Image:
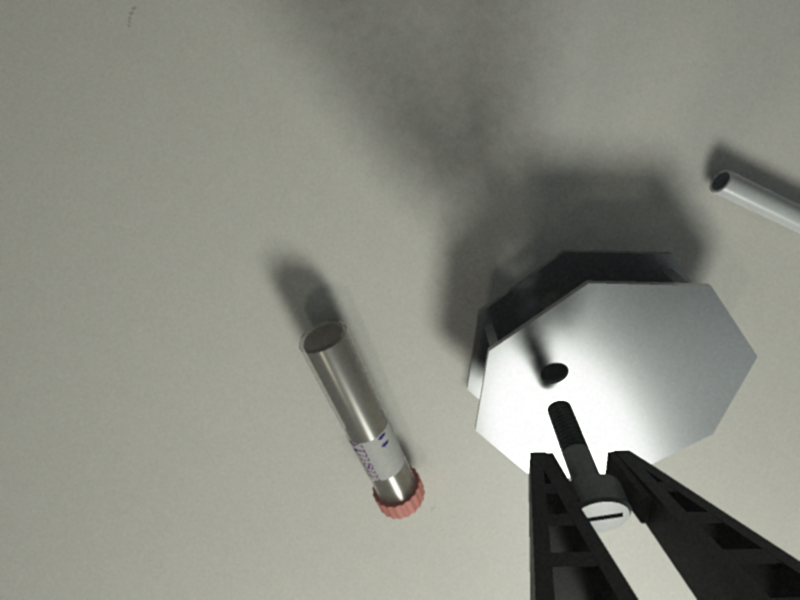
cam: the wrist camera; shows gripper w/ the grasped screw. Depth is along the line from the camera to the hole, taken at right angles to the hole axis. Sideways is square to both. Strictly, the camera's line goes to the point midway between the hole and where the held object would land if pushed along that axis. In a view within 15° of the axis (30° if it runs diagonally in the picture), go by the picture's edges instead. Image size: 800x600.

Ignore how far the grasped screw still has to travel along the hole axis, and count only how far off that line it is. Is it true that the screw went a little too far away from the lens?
Yes
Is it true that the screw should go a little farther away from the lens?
No
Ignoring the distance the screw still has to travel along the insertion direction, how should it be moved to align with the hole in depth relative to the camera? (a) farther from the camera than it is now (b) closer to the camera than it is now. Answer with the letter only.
b
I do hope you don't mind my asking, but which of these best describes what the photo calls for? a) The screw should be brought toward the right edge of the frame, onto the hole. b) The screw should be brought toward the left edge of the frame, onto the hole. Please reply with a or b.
a
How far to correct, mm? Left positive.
-3.1 mm
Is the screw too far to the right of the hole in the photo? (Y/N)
N
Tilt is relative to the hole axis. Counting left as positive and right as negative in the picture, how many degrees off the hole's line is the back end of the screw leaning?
2°
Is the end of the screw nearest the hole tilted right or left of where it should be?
right
